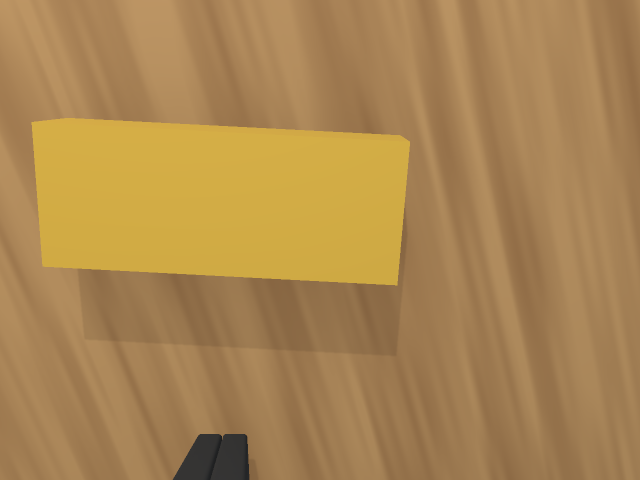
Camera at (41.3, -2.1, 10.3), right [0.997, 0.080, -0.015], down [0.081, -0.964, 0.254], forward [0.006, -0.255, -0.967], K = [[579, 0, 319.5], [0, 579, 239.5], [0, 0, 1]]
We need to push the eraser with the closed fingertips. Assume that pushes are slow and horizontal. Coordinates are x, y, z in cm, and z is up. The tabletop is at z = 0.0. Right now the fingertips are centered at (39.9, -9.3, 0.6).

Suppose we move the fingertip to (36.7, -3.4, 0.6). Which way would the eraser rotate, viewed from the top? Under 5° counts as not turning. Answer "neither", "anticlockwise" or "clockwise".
clockwise
